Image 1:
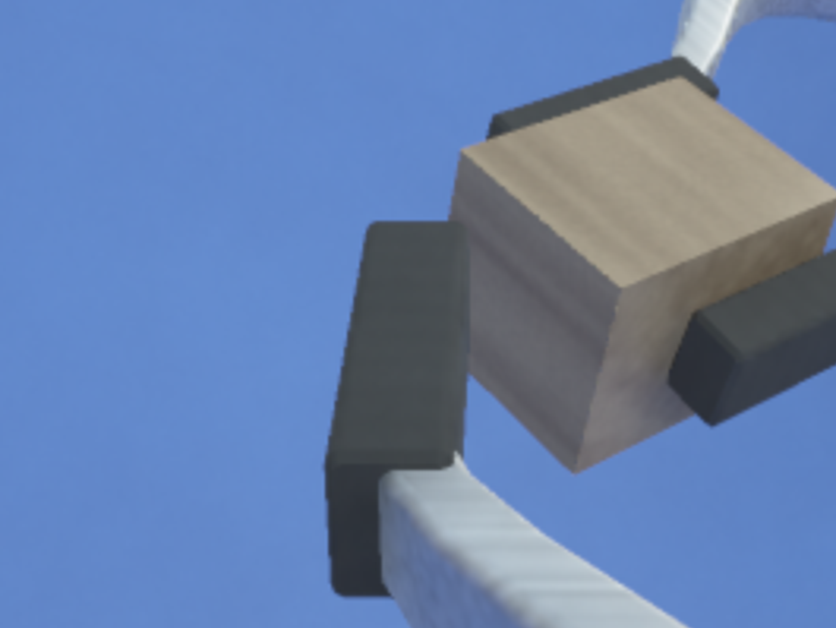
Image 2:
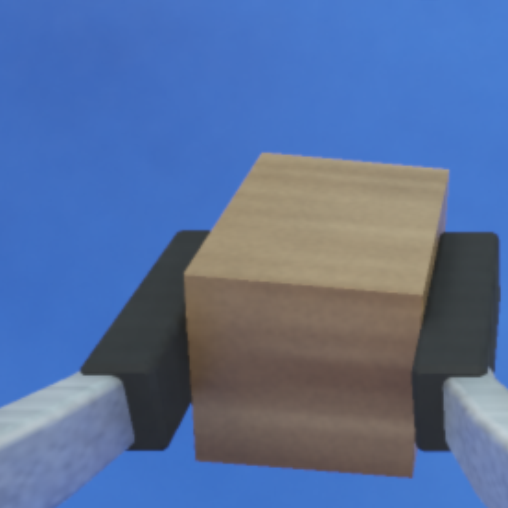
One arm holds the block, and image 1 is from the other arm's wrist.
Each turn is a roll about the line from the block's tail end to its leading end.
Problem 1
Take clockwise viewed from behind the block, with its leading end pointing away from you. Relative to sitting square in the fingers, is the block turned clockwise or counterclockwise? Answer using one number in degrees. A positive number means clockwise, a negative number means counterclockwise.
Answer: +5
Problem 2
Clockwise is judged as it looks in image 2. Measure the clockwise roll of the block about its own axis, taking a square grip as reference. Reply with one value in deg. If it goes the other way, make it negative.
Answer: +5
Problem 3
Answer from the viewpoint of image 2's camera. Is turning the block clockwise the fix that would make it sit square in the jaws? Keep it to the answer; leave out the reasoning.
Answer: no
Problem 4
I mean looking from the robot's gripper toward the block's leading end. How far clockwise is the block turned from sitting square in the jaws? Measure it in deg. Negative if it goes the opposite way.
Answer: +5
